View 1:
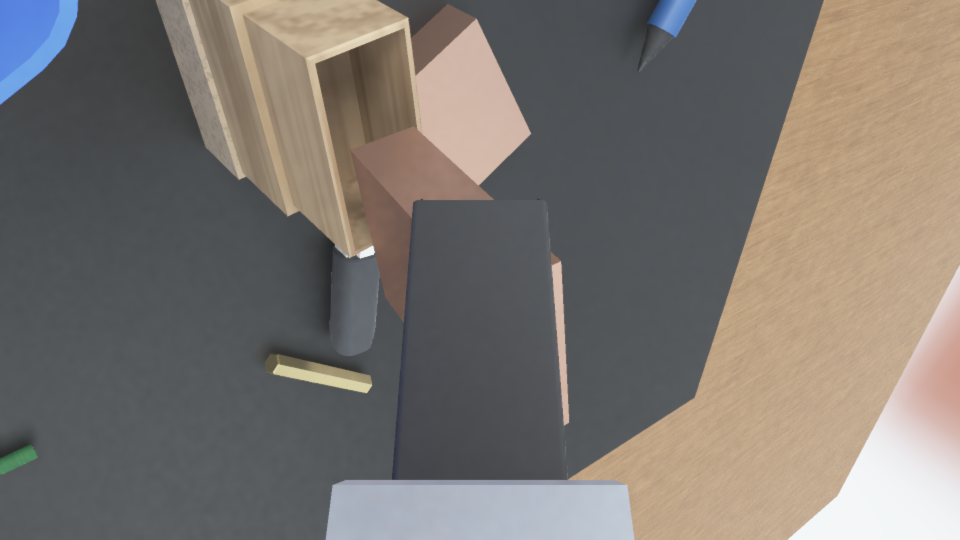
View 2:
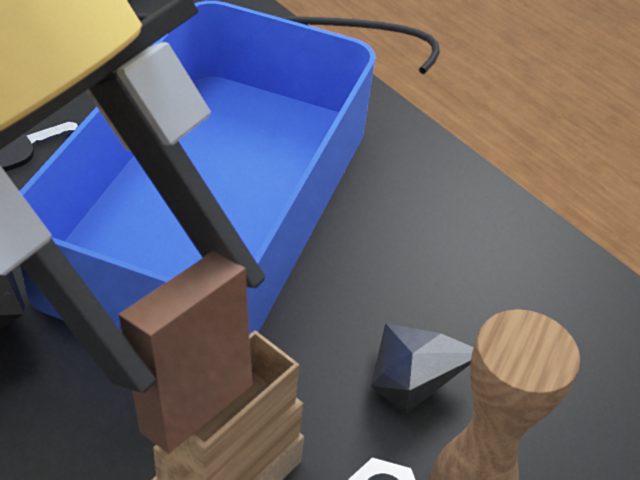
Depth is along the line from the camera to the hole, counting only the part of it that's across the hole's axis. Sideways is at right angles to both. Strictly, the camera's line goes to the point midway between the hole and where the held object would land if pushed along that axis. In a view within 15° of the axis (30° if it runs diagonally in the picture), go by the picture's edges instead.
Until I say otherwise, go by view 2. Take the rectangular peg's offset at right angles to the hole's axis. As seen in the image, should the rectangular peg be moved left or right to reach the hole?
Right

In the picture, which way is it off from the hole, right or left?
left

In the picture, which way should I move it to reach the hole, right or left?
right

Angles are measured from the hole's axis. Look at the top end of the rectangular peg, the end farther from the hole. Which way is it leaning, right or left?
Left

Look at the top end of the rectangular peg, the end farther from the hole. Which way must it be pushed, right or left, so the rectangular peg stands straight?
Right

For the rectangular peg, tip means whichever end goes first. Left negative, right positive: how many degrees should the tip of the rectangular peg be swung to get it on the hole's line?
-4°

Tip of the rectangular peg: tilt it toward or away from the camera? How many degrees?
Away, 9°

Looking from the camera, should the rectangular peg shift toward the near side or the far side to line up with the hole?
Far side
